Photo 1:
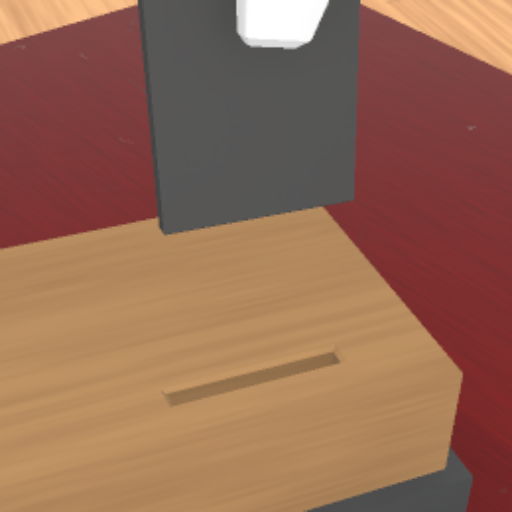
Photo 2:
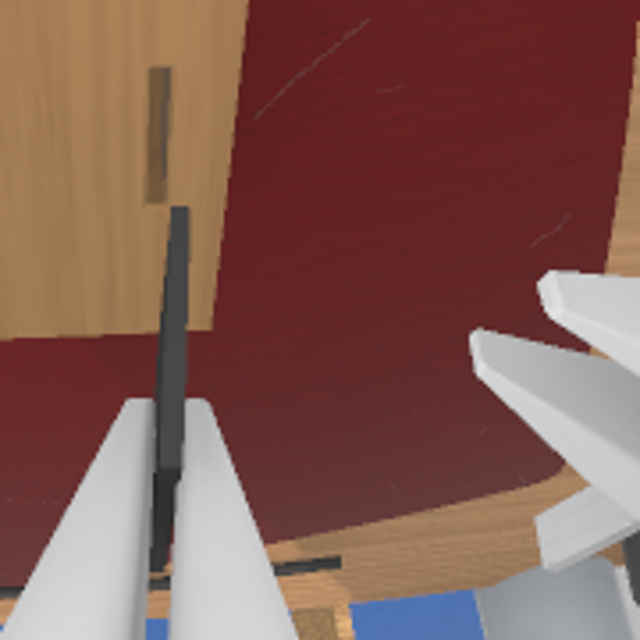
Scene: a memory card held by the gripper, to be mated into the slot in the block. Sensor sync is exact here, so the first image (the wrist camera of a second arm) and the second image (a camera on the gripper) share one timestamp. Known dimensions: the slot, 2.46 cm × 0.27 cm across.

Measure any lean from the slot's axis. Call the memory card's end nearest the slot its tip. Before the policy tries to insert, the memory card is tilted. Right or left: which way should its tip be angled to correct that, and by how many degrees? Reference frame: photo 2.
Left, 7 degrees
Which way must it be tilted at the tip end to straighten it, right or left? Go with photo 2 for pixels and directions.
left
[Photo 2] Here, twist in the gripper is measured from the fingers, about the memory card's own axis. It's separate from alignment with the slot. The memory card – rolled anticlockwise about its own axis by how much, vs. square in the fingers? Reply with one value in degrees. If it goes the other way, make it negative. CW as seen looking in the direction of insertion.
-6
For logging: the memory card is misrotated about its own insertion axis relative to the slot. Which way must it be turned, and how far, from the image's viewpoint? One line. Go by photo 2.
counterclockwise 2 degrees
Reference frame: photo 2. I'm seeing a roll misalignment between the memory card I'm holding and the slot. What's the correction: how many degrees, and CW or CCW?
2° CCW
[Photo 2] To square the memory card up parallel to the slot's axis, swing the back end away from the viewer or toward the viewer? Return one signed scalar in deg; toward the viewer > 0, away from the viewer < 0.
-1
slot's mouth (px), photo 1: [255, 374]
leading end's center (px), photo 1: [258, 214]
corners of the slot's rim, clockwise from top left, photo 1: [165, 390], [333, 348], [341, 359], [172, 403]
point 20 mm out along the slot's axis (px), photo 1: [256, 248]
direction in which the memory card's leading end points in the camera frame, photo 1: [0.01, 0.77, 0.64]
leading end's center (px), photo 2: [173, 278]
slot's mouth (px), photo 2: [158, 143]
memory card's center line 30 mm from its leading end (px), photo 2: [163, 508]
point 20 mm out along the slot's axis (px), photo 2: [169, 250]
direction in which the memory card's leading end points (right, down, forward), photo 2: [0.03, -0.78, 0.62]
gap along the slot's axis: 25 mm
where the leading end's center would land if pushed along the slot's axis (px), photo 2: [158, 141]
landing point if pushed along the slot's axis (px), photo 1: [257, 374]
